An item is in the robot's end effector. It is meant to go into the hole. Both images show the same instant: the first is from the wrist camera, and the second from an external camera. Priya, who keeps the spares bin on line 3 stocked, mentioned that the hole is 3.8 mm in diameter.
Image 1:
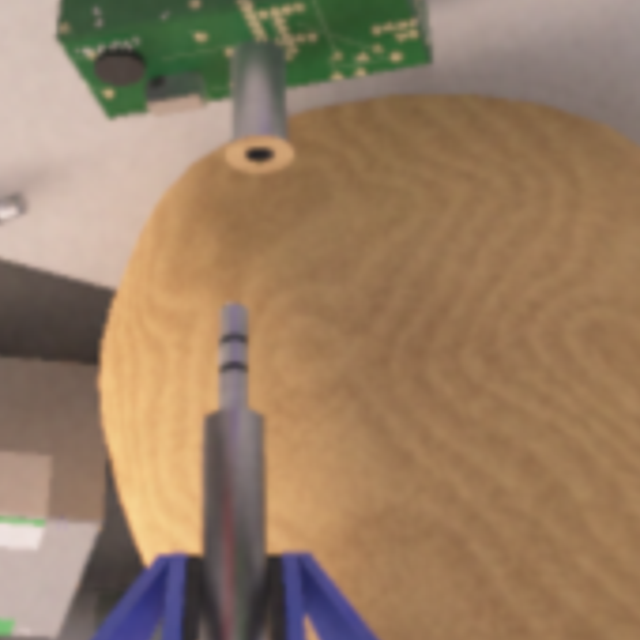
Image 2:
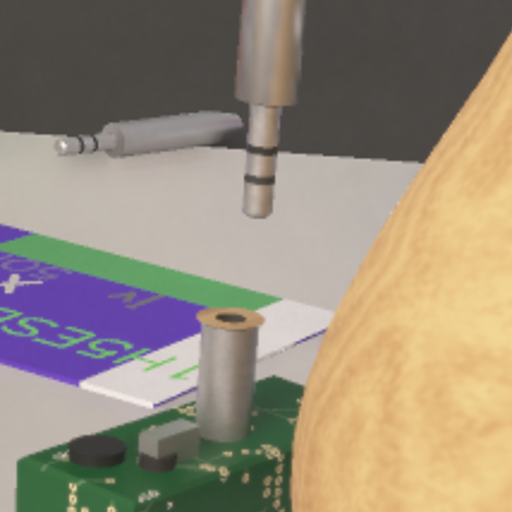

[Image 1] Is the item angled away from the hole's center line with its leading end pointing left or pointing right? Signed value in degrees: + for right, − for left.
0

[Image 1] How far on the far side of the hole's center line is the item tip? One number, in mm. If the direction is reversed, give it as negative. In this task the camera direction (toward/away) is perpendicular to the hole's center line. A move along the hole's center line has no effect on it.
8.9
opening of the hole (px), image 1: (259, 154)
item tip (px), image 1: (234, 307)
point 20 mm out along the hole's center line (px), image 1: (260, 303)
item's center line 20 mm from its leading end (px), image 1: (234, 473)
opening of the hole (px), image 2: (230, 318)
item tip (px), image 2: (256, 215)
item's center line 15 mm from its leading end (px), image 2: (267, 90)
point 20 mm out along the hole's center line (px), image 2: (242, 160)
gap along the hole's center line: 15.8 mm
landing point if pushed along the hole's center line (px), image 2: (247, 343)
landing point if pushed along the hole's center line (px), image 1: (234, 192)
